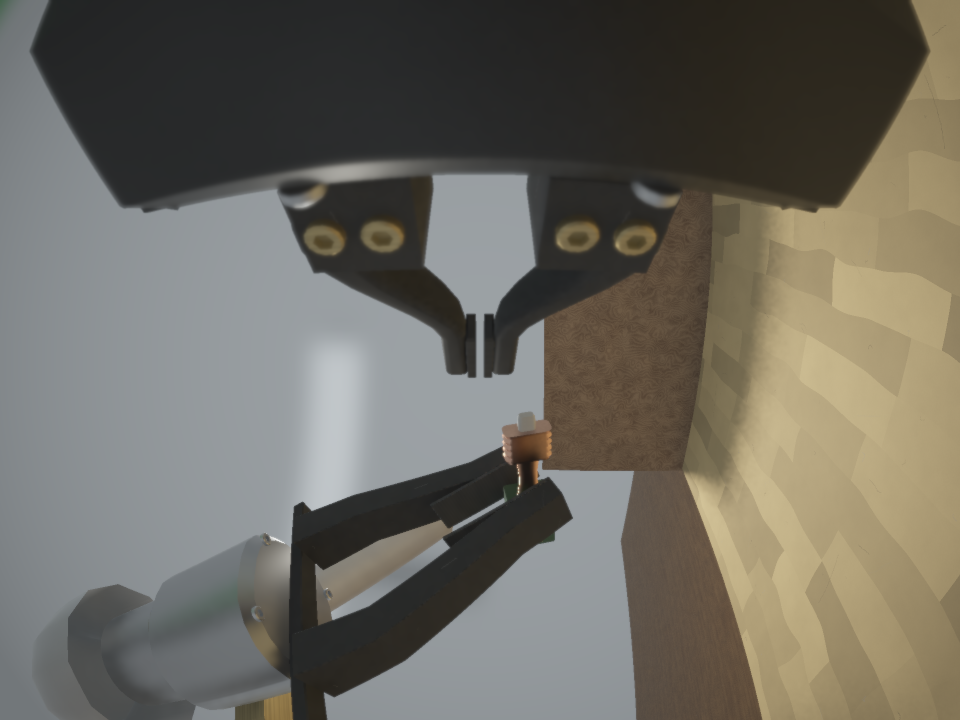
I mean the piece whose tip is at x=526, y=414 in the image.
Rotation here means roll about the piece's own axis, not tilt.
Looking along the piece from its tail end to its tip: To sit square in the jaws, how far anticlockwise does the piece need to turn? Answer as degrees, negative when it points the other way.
-12
